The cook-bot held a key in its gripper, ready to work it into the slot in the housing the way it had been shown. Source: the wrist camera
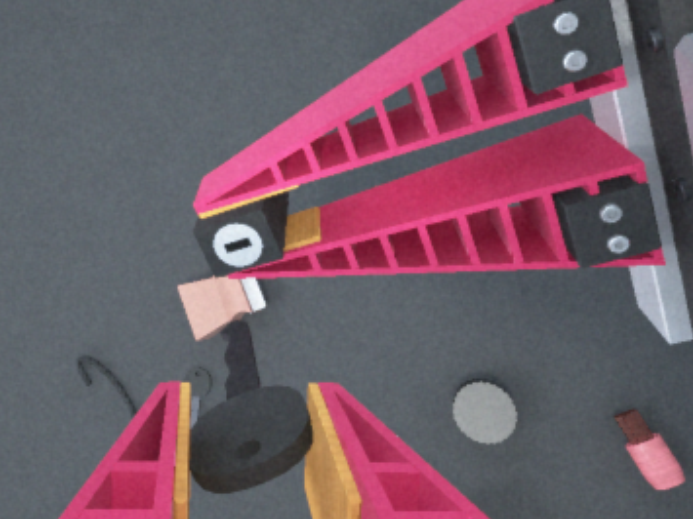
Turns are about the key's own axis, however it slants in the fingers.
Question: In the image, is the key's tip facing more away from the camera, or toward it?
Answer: Away

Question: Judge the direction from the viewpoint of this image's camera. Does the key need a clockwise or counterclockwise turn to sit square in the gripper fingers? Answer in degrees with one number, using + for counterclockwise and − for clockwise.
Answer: -23
